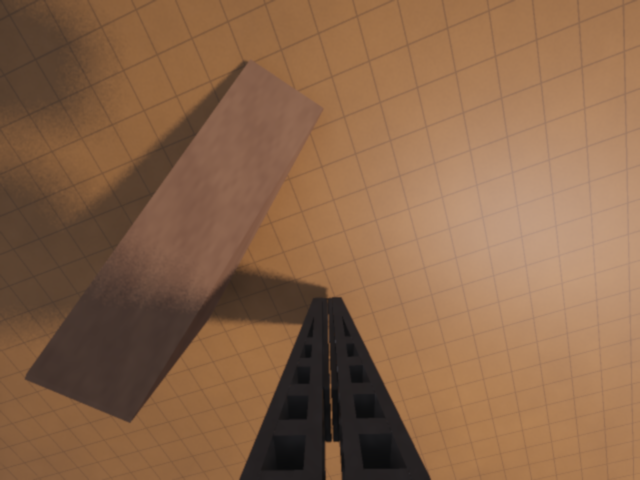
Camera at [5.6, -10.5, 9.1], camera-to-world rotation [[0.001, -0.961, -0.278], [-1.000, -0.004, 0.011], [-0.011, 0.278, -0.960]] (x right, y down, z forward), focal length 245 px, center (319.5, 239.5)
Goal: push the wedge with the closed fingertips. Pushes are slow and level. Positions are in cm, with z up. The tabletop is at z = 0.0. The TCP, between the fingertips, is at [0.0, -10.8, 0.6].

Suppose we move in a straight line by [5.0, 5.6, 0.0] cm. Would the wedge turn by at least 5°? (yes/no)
yes

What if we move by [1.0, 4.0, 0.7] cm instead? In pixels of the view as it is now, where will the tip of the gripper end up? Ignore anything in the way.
[217, 303]
